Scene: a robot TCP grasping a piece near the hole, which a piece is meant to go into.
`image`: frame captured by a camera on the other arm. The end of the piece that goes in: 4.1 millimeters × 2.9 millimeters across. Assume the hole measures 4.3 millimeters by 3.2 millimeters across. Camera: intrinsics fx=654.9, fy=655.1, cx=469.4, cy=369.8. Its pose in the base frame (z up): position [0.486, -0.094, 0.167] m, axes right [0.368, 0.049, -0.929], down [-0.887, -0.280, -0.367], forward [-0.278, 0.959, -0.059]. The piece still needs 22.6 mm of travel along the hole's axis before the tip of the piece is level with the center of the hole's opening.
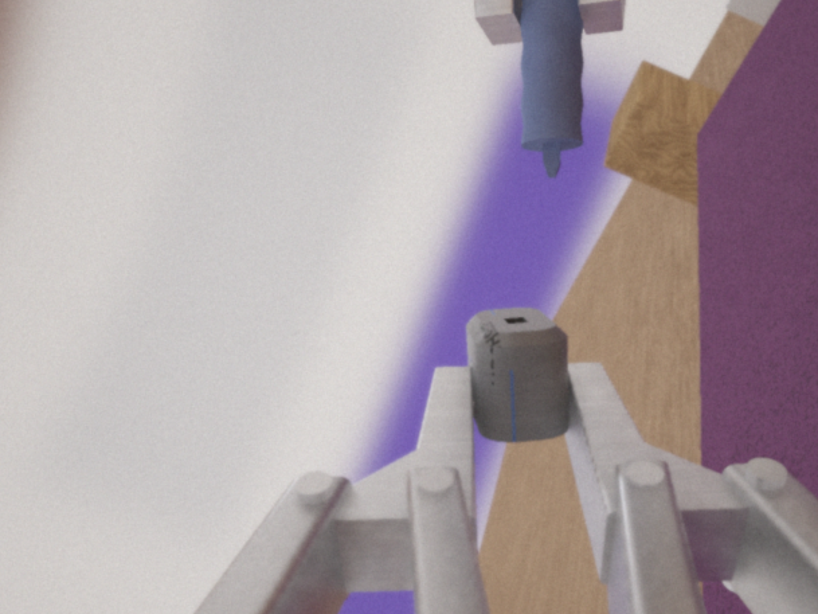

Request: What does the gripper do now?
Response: Tilt the piece's back end 9° nearer to the camera, pivoting on its tip. Roll it 15° anticlockwise, as seen from its back end. Shift the piece 6.7 mm to the left and 8.0 mm nearer to the camera. Then push it straight in.

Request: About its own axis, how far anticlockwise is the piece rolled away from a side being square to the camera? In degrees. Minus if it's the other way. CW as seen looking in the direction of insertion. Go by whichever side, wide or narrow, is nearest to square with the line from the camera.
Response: -2

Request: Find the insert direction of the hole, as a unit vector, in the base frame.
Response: [-0.91, 0.00, -0.42]

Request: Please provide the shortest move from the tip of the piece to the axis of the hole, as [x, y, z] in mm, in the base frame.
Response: [-3.0, -7.7, 6.4]

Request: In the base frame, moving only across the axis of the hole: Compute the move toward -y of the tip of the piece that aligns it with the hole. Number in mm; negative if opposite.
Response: 7.7

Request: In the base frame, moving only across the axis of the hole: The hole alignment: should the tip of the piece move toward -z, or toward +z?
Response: +z

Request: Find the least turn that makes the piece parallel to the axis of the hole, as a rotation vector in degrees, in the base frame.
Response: [4, -2, -8]
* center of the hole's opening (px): [515, 320]
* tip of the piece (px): [551, 177]
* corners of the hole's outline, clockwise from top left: [504, 318], [522, 317], [527, 322], [508, 323]
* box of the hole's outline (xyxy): [504, 317, 527, 323]
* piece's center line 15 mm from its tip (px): [551, 84]
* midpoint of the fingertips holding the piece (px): [551, 24]
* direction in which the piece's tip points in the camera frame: [0.02, 0.99, 0.12]
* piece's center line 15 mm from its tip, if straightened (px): [550, 81]
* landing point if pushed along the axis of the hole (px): [554, 309]
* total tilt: 9°
